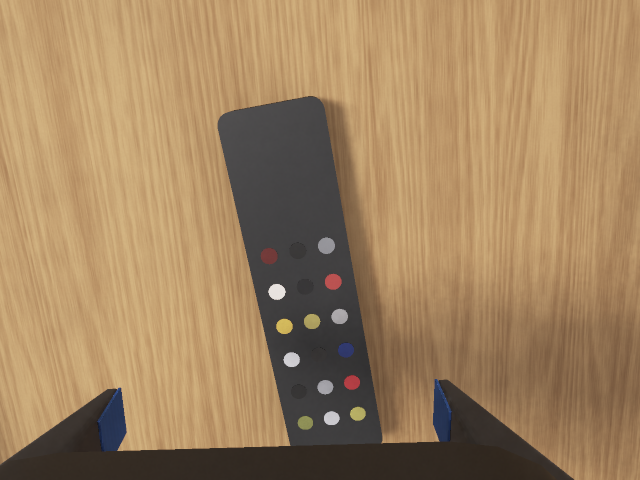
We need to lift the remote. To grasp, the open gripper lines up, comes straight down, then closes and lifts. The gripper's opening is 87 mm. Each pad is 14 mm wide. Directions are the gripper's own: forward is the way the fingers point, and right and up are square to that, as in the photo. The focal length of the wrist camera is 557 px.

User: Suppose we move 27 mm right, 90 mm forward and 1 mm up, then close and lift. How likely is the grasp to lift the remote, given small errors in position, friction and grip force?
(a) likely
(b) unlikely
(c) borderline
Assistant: c
